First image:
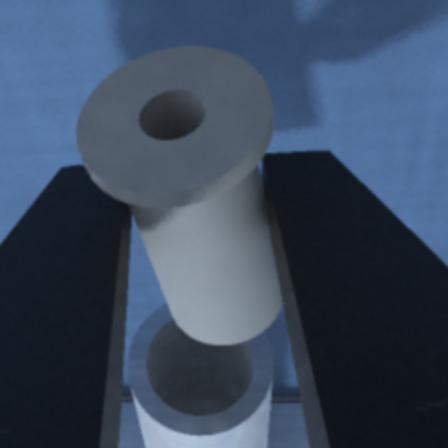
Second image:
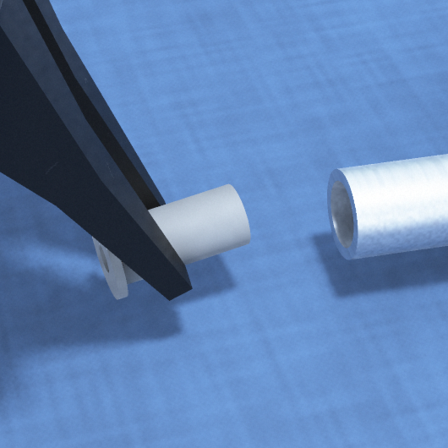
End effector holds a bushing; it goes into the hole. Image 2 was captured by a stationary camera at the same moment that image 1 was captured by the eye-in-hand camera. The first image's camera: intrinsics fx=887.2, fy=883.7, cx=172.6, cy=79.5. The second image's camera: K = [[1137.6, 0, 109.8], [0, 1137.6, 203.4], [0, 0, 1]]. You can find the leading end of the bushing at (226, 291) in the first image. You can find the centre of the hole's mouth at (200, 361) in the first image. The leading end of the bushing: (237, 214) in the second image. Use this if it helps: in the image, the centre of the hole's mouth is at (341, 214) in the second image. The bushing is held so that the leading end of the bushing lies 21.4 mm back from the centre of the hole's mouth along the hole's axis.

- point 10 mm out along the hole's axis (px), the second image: (295, 220)
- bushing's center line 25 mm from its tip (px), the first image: (182, 147)
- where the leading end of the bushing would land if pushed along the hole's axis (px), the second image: (336, 200)
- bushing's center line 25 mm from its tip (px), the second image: (125, 251)
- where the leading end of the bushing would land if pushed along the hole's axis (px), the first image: (227, 365)
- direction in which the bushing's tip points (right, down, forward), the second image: [0.94, -0.30, 0.15]

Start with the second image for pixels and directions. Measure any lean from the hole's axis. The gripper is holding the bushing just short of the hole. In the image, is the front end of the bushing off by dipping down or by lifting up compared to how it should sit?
up

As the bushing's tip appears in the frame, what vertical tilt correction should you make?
Tip tilted down
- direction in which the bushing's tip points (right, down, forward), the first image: [0.20, 0.70, 0.68]
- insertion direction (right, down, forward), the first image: [0.06, 0.64, 0.77]

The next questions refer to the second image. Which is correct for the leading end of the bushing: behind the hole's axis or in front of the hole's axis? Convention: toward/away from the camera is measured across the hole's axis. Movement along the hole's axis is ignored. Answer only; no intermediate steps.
behind
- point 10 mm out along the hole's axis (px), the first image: (197, 329)

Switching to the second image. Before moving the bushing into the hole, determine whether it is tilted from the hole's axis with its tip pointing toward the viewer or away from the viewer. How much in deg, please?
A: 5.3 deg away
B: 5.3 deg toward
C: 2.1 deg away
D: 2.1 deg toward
C

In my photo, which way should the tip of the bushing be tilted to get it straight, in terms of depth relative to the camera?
Toward the camera
